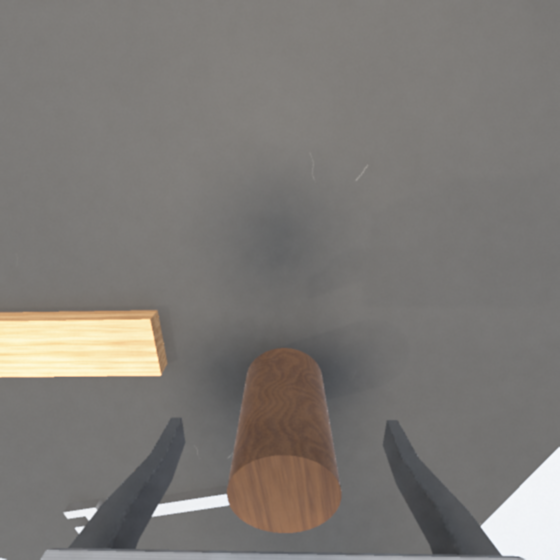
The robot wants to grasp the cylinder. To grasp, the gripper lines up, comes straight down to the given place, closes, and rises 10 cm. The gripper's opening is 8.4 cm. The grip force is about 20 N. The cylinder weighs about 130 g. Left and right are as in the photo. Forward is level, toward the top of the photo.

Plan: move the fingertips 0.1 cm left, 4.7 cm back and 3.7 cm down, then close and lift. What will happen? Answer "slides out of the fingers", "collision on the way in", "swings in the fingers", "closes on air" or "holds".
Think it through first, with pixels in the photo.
Open fingertips: (209, 440) and (354, 441)
Their height above the table: 5.6 cm
Way in: clear.
The fingers overlap it by 3.1 cm from their tips.
Width at the pads: 5.5 cm
Once gripped, the pads press on it head-on.
Weight: about 130 g
Center of mass: (284, 426), 0.2 cm horizontally from the middle of where it's gripped
The pads can hold that.
Answer: holds

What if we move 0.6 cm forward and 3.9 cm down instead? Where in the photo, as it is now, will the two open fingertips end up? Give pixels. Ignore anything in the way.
(204, 361) and (363, 362)

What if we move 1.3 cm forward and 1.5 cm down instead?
(190, 381) and (378, 383)
